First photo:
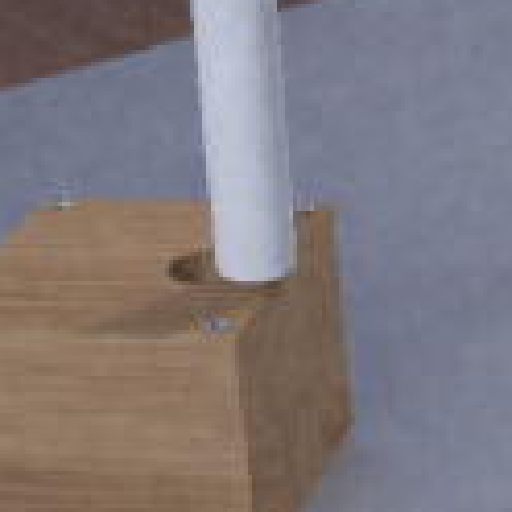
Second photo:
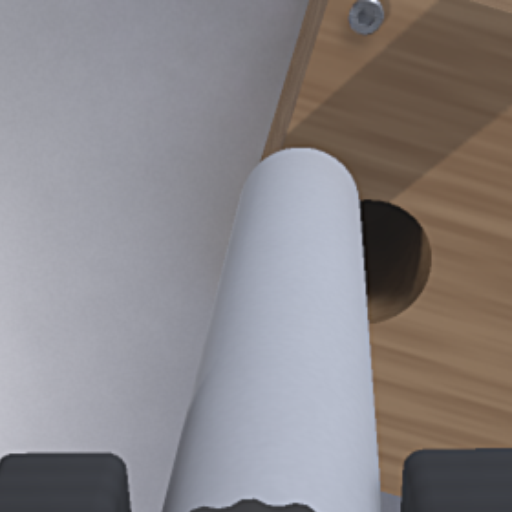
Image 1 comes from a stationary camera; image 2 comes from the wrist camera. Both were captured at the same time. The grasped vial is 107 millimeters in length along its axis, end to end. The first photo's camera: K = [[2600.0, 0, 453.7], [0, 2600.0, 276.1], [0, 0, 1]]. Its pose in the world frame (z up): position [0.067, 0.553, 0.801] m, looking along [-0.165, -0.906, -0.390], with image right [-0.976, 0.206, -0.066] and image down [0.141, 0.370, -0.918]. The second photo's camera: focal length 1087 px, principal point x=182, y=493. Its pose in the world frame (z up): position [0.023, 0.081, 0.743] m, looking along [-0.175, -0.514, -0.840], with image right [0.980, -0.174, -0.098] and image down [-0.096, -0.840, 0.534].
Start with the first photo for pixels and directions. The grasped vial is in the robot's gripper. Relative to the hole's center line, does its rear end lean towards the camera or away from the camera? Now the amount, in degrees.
Towards, 1 deg

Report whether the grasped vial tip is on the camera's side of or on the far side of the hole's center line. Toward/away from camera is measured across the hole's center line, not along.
Camera's side

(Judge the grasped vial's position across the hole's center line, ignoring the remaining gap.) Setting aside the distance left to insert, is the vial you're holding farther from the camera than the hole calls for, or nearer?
Nearer

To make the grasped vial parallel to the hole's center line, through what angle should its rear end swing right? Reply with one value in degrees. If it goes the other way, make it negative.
-1

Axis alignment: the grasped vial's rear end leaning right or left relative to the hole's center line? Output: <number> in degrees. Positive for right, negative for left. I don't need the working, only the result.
1

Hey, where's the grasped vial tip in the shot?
x=256, y=268

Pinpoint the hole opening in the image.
x=211, y=265

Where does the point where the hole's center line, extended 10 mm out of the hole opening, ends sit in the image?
x=206, y=224

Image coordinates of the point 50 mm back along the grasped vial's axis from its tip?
x=238, y=50

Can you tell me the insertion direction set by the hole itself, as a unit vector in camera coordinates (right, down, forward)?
[0.07, 0.92, 0.39]

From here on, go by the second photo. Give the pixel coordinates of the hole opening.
x=365, y=264

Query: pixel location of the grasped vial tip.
x=299, y=206

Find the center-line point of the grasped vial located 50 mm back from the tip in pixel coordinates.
x=287, y=342

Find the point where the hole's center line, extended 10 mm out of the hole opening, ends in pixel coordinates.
x=368, y=288

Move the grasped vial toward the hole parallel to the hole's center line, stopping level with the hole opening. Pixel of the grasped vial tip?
x=299, y=201

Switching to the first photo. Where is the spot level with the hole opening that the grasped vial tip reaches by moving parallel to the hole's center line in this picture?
x=257, y=279

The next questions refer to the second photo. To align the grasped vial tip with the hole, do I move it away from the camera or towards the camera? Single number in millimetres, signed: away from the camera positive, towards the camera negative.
11
